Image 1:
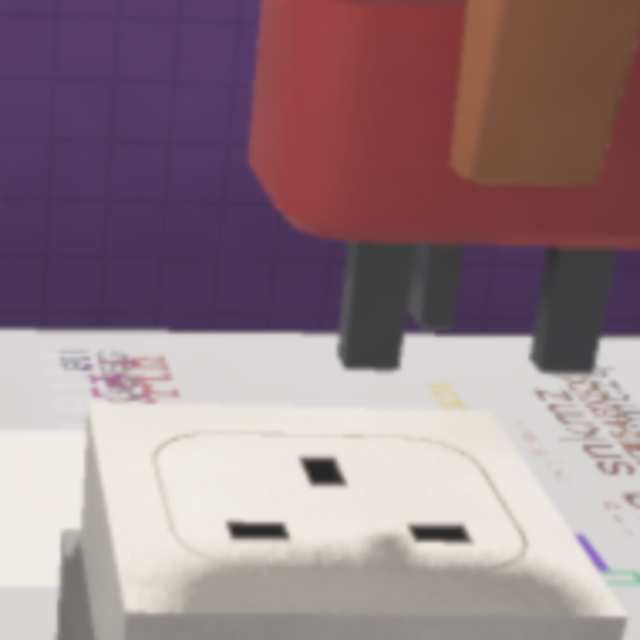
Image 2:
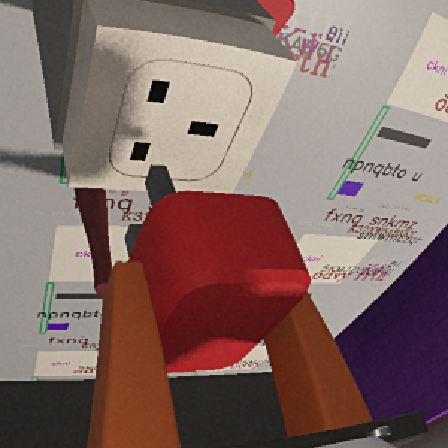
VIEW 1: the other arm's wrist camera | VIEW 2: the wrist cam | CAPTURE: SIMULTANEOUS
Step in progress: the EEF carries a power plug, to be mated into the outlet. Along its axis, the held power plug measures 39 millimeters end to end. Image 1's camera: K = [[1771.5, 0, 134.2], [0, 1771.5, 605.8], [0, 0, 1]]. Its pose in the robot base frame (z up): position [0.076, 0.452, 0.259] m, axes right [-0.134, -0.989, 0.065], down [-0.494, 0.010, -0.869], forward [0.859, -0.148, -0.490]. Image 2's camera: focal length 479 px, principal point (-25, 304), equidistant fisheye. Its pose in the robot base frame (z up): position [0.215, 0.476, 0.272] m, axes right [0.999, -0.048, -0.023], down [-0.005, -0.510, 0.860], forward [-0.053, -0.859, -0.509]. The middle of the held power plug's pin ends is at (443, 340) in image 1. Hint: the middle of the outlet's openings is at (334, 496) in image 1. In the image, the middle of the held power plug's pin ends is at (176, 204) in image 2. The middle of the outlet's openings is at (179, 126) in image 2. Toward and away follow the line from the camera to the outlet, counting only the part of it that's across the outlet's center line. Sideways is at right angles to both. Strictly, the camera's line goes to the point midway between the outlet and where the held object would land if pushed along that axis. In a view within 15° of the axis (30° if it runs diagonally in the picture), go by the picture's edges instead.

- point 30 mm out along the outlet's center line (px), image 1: (365, 262)
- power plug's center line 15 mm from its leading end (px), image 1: (461, 211)
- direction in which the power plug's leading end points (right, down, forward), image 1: [-0.06, 0.89, 0.46]
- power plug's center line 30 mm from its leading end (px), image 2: (207, 301)
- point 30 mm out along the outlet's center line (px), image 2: (209, 203)
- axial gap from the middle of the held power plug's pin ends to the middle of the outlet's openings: 22.4 mm
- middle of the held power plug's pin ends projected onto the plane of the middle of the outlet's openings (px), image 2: (158, 148)
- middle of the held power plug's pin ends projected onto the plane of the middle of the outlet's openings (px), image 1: (415, 513)
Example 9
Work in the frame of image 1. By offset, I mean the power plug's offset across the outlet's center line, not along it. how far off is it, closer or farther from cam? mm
closer, 1.6 mm
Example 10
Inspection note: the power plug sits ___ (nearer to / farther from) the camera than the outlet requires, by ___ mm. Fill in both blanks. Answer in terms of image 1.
Nearer to, 1.6 mm
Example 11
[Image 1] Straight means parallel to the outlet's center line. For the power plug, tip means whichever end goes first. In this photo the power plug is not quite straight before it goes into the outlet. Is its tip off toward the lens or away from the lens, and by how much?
Toward the lens, 2°
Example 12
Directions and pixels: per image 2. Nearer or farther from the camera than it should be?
farther
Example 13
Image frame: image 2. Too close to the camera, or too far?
Too far.
